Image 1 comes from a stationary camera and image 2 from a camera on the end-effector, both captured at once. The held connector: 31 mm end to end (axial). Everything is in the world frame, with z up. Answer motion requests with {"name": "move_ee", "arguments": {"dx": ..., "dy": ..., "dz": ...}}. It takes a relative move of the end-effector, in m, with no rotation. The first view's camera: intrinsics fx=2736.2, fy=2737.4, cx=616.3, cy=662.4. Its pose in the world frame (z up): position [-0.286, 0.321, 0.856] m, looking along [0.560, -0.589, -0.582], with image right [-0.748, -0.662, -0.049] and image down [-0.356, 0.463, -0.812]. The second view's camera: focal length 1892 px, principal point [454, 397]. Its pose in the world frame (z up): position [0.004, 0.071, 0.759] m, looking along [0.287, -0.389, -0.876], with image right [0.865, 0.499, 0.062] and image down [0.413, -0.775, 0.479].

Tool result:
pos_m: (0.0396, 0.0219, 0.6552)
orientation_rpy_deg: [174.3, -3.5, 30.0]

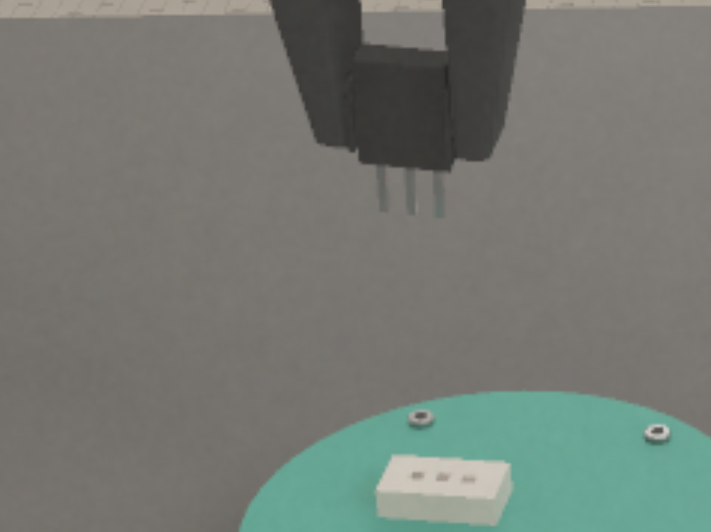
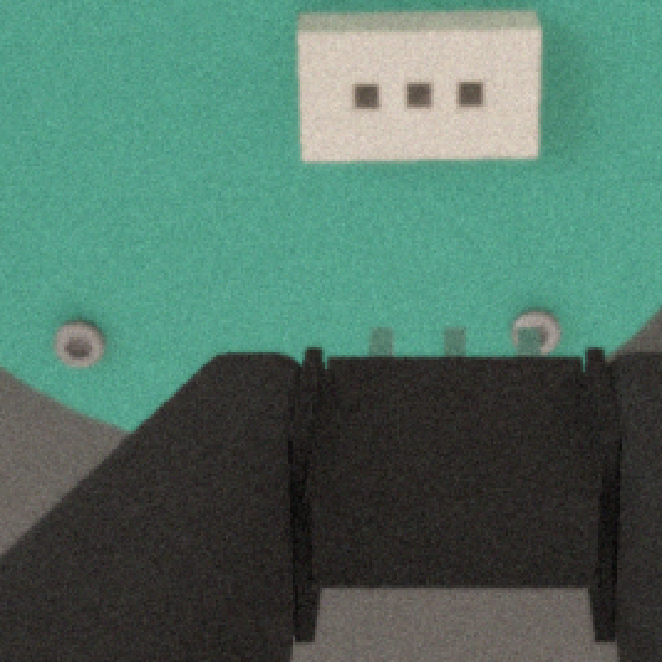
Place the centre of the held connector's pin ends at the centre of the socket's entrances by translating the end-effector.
{"name": "move_ee", "arguments": {"dx": 0.0013, "dy": -0.0020, "dz": -0.0562}}
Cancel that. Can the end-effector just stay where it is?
{"name": "move_ee", "arguments": {"dx": 0.0000, "dy": 0.0000, "dz": 0.0000}}
